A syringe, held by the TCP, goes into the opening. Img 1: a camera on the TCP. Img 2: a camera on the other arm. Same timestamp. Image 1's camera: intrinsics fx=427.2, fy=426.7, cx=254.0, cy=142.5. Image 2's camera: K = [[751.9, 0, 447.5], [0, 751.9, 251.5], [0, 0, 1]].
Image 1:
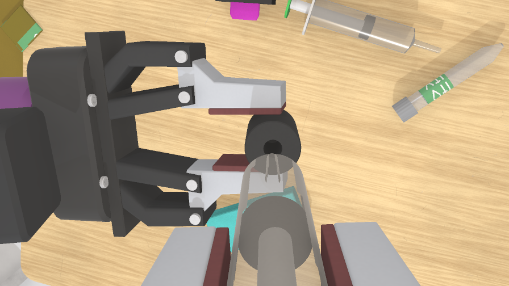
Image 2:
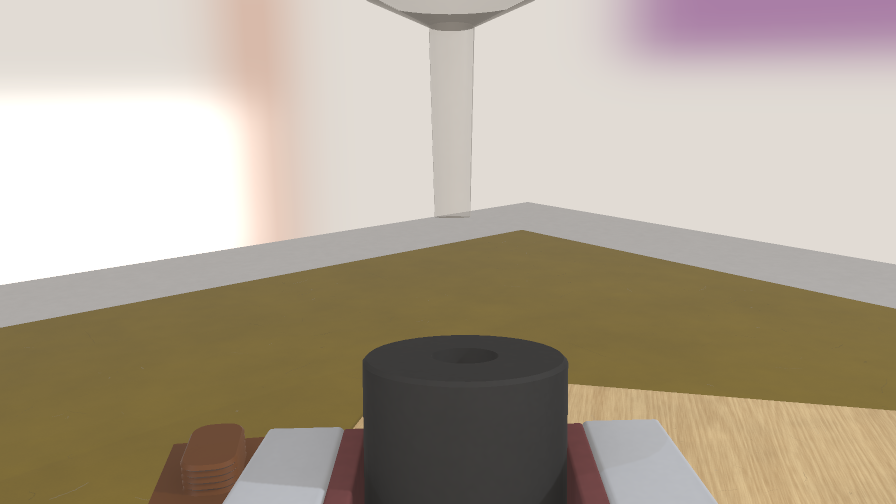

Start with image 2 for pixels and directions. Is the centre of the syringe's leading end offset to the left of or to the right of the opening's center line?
Left
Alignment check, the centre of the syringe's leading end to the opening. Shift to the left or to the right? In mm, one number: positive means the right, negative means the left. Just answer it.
1.2
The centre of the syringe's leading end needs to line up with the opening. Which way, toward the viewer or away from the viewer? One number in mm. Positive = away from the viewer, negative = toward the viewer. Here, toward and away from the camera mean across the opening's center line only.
0.4
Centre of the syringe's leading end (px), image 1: (272, 158)
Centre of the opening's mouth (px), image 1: (272, 148)
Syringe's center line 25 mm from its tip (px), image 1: (273, 188)
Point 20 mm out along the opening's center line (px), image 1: (273, 168)
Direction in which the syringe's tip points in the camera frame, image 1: [0.03, -0.29, 0.96]
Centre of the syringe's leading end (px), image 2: (452, 217)
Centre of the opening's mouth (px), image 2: (464, 355)
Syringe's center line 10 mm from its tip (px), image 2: (452, 113)
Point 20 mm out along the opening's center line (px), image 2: (464, 154)
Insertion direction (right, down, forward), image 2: [0.01, 1.00, 0.10]
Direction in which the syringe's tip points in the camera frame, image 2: [0.01, 1.00, 0.10]
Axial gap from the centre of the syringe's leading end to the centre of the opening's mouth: 13.9 mm
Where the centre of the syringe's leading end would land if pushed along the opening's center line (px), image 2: (453, 356)
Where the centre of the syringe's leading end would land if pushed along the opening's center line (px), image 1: (271, 145)
